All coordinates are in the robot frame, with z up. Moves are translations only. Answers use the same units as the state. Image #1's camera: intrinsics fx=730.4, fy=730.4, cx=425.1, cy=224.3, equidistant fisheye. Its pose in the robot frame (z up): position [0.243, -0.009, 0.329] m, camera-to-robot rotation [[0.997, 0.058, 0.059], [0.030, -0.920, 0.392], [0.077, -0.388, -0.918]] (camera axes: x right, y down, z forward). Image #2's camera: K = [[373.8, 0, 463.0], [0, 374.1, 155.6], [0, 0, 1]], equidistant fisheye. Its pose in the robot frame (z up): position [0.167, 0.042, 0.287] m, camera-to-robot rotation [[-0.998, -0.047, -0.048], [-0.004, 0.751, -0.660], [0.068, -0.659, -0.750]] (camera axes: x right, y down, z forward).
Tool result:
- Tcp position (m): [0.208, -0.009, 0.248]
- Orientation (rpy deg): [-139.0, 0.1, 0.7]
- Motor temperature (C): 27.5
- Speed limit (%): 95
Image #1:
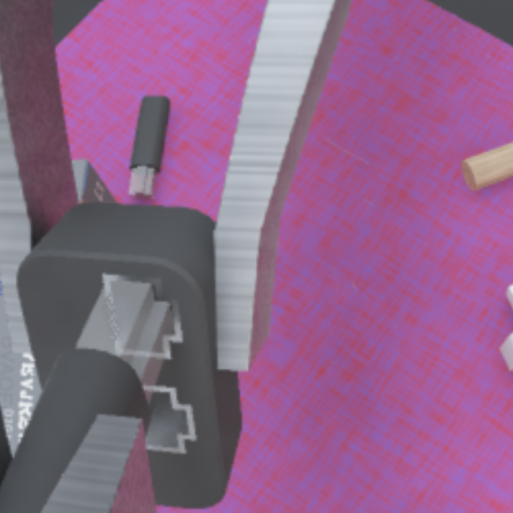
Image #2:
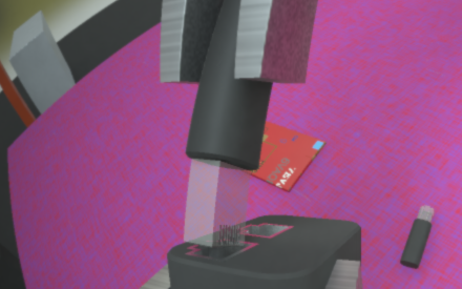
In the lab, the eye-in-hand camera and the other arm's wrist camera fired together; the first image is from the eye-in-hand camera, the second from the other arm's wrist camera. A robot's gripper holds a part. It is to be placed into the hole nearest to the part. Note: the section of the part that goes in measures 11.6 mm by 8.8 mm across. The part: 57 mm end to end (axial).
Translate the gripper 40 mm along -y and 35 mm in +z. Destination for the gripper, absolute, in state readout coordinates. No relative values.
[0.208, -0.049, 0.283]
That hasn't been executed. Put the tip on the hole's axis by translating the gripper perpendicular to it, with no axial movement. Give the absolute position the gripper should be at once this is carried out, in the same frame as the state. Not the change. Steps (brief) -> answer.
Now at [0.208, -0.009, 0.248]
Move by [-0.001, -0.001, -0.001]
x: 0.208 - 0.001 = 0.207
y: -0.009 - 0.001 = -0.010
z: 0.248 - 0.001 = 0.247
Final answer: [0.207, -0.010, 0.247]
